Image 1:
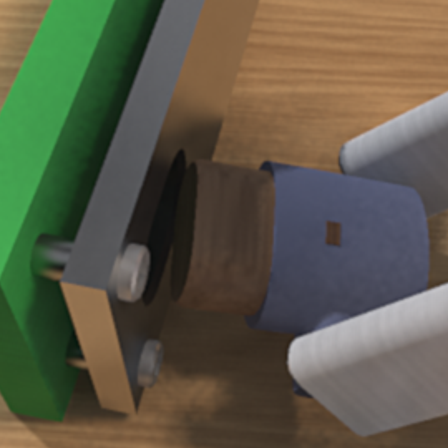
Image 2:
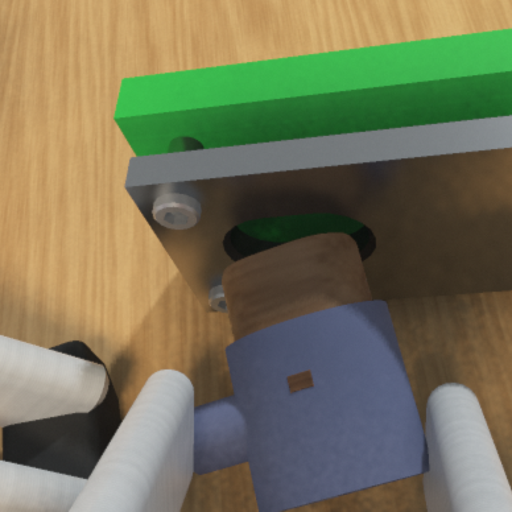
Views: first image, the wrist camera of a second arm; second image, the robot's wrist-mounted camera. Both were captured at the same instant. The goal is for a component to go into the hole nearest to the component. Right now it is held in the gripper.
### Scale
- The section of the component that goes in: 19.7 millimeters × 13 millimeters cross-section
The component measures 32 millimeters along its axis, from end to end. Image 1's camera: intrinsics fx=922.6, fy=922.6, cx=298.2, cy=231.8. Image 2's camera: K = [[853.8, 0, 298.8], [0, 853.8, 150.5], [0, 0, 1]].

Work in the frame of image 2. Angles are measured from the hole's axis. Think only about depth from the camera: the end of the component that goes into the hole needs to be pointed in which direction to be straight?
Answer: Away from the camera

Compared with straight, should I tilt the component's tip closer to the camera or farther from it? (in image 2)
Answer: Farther from the camera.

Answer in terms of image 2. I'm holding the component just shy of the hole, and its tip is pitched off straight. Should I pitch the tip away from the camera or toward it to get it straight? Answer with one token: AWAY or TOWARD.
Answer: AWAY

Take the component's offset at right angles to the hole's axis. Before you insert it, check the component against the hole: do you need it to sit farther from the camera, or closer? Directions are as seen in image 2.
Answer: Farther

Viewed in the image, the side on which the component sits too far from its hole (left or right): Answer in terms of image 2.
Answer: Left

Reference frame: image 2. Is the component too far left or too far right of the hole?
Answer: left

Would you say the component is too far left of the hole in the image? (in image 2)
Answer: Yes

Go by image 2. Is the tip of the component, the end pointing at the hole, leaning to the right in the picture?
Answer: No

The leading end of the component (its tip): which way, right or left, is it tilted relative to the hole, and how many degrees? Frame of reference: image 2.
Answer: Left, 16°
